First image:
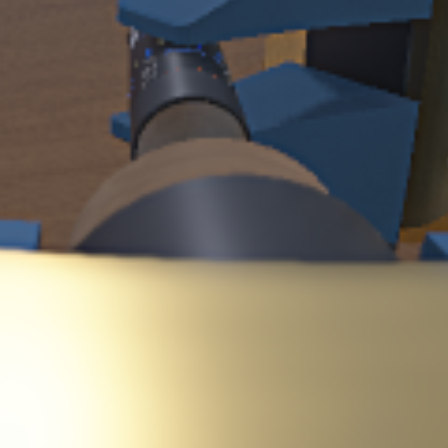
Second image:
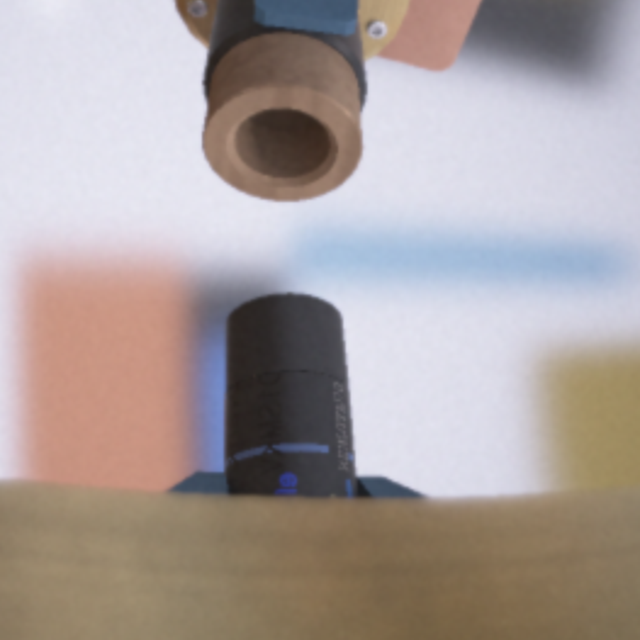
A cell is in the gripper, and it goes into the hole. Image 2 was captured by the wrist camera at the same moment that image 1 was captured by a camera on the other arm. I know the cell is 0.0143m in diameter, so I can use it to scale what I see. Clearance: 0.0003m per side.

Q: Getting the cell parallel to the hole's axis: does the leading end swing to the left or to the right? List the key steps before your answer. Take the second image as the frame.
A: Leading end at (283, 322)
20 mm back along its center line: (290, 483)
If it were straight, that would be at (271, 482)
The difference has a component of 18.8 px to the right
At about 9.33 px/mm, that's 18.8 / 9.33 = 2.0 mm
Its rear end leans asin(2.0 / 20) = 6° that way, so its leading end points to the left
Answer: Right

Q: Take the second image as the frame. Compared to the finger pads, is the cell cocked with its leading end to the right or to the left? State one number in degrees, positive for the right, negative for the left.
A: -1

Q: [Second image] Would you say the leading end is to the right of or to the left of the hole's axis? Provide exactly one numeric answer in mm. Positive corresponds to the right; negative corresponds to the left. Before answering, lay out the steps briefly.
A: Leading end at (283, 322), hole at (282, 149)
Gap along the axis ≈ 31.0 mm
Pushed straight in, it lands at (292, 145)
Its miss has a component of 10.3 px to the right
Scale that way ≈ 6.61 px/mm
Offset = 10.3 / 6.61 = 1.6 mm
Answer: 1.6

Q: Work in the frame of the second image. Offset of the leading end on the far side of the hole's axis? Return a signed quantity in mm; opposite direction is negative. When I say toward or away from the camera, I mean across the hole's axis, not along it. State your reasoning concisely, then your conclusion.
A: The second image: leading end at (283, 322), hole at (282, 149)
The first image: leading end at (192, 154), hole at (208, 273)
Let g be the gap along the axis, d the offset away from the second image's camera, and s the offset to the right in the second image
s ≈ 1.6 mm
In the second image it looks 20.6 mm out along the axis: 0.69 g + 0.73 d - 0.01 s = 20.6
In the first image it looks 1.5 mm across the axis (right is positive): -0.92 d + 0.39 s = 1.5
Solving: g = 30.9 mm, d = -1.0 mm
Answer: -1.0
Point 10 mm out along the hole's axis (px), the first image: (198, 231)
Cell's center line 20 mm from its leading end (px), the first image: (182, 96)
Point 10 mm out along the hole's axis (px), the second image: (279, 198)
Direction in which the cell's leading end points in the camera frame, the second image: [0.04, -0.83, 0.55]
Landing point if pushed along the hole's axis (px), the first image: (222, 258)
